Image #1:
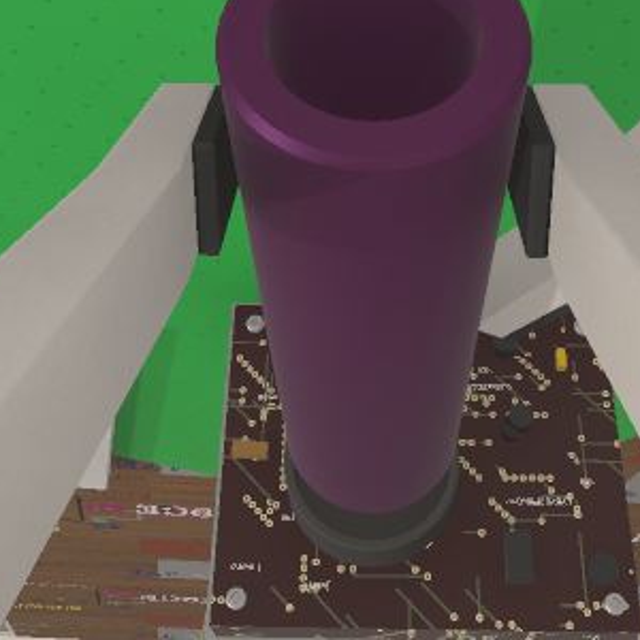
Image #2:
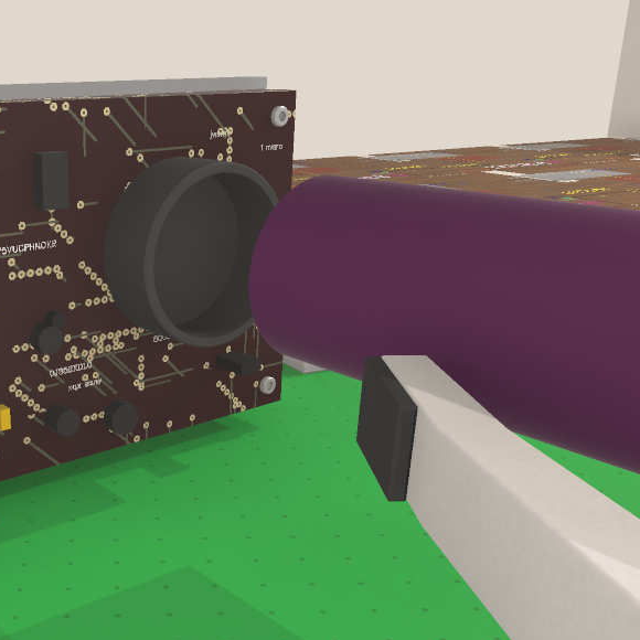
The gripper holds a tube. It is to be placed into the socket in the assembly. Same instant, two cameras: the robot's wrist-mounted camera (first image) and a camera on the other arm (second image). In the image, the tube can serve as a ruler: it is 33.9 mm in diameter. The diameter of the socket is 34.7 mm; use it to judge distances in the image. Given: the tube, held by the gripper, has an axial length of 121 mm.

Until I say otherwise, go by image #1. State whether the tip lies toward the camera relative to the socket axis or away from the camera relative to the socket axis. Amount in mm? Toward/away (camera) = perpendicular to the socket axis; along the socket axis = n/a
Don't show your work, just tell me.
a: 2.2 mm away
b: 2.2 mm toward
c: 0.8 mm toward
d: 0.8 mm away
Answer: b
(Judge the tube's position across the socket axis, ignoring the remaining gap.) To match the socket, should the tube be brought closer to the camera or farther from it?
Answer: Farther
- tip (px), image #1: (371, 425)
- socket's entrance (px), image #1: (371, 458)
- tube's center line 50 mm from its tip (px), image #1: (372, 318)
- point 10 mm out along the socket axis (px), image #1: (371, 443)
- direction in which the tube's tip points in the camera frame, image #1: [0.02, 0.57, 0.82]
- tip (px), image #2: (317, 269)
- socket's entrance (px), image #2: (220, 257)
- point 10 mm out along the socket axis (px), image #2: (253, 265)
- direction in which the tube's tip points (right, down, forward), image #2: [-0.57, -0.28, 0.78]
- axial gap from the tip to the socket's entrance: 27.0 mm
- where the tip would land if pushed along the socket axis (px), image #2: (220, 247)
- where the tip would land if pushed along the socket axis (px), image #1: (371, 468)
